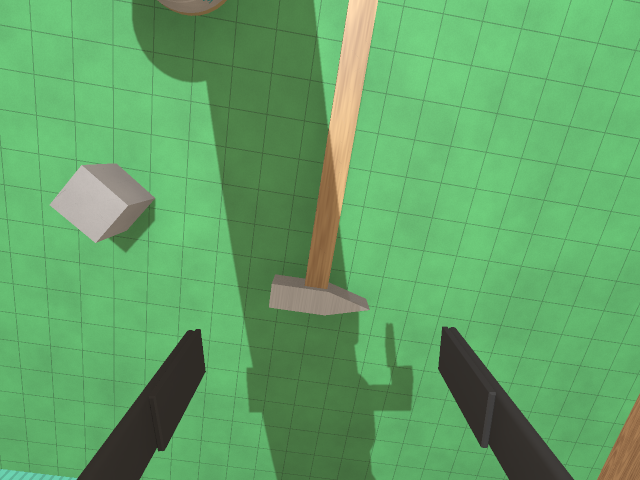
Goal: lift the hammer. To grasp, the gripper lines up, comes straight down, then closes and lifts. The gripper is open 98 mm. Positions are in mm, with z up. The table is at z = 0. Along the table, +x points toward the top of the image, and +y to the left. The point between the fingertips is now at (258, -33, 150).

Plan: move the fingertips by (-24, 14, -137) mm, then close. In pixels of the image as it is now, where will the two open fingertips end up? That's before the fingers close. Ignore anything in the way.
(246, 279) and (362, 278)

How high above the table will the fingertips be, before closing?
13 mm

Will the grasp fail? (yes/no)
no

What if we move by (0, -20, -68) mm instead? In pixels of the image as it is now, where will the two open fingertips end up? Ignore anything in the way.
(274, 285) and (432, 283)

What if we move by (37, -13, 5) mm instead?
(224, 271) and (489, 268)

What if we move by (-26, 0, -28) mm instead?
(227, 362) and (415, 360)

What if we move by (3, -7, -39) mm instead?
(241, 302) and (427, 300)

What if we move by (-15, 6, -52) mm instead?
(226, 320) and (394, 318)

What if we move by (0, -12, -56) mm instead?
(256, 293) and (424, 291)

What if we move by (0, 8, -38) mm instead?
(212, 307) and (397, 305)

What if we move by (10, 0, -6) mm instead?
(206, 321) and (437, 319)
